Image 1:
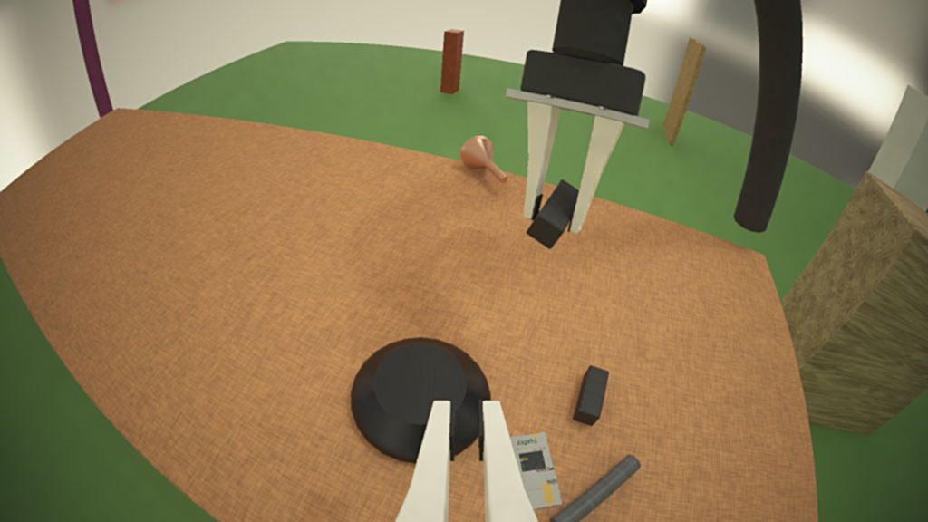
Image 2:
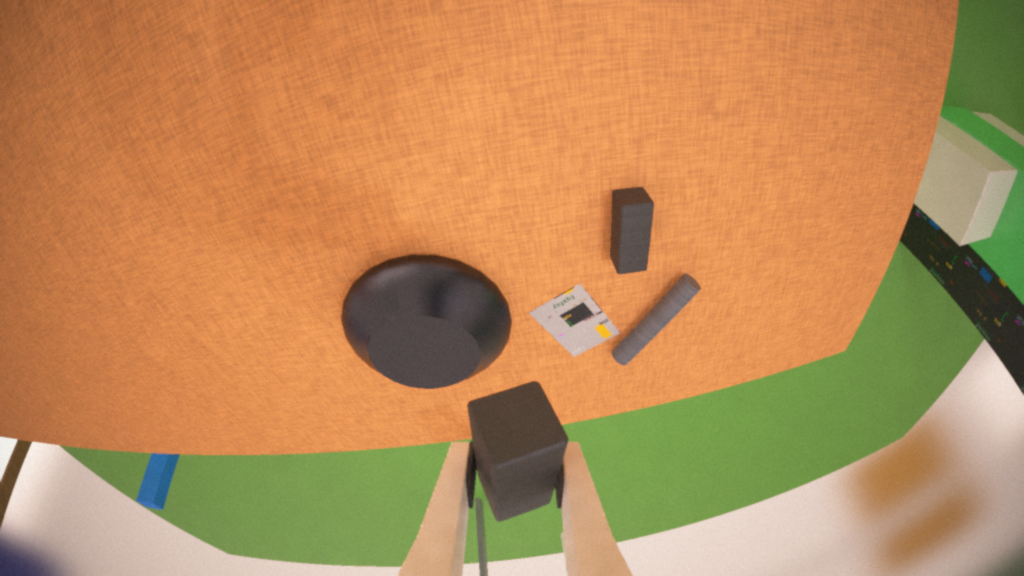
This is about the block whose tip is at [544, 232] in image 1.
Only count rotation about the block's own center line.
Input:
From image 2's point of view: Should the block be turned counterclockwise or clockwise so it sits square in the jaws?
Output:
clockwise
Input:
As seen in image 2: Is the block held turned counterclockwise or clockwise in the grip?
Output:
counterclockwise
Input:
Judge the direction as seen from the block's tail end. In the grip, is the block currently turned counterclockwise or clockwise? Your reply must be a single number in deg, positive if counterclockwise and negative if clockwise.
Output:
21.6
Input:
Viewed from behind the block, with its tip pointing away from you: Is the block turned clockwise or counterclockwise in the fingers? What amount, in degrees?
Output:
21.6 degrees counterclockwise
